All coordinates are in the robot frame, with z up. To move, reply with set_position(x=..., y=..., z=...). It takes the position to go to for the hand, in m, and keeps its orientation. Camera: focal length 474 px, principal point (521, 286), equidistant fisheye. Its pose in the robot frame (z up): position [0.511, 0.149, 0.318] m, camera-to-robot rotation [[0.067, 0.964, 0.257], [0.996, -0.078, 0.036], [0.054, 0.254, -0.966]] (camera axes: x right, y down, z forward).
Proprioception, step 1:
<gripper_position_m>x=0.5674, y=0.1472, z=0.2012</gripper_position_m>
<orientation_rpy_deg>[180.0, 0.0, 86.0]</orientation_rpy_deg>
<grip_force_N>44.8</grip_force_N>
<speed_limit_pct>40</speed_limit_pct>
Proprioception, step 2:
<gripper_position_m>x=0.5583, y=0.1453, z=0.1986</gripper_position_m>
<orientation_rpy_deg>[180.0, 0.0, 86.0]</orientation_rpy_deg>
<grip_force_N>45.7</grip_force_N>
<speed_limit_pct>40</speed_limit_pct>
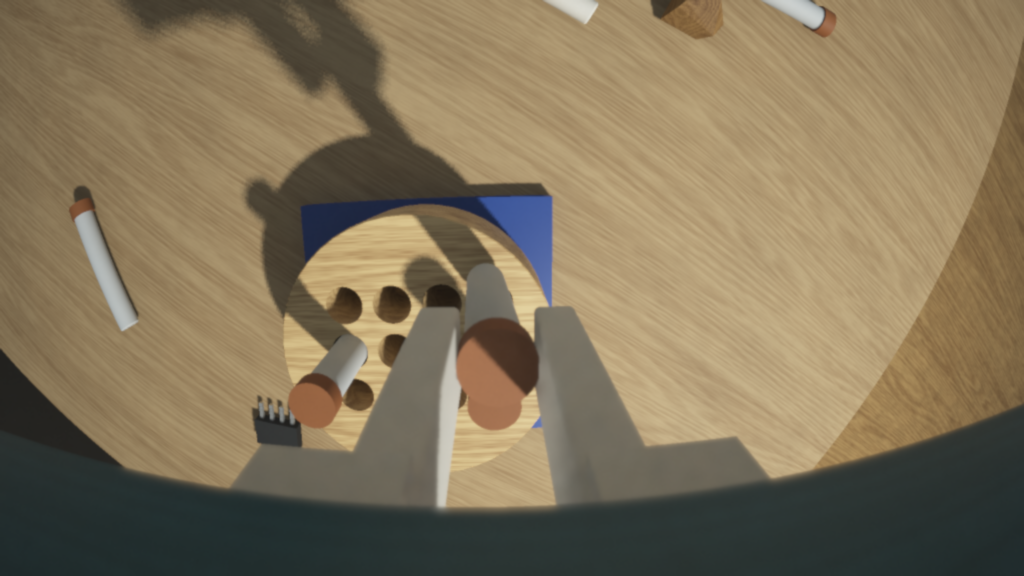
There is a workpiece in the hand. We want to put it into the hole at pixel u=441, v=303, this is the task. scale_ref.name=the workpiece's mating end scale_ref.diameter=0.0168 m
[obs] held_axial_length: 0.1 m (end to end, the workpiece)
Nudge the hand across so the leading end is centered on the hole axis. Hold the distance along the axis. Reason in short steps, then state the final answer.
Now at x=0.5583, y=0.1453, z=0.1986
Move by x=0.0105, y=-0.0215, z=0.0000
x: 0.5583 + 0.0105 = 0.5688
y: 0.1453 - 0.0215 = 0.1238
z: 0.1986 + 0.0000 = 0.1986
Answer: set_position(x=0.5688, y=0.1238, z=0.1986)
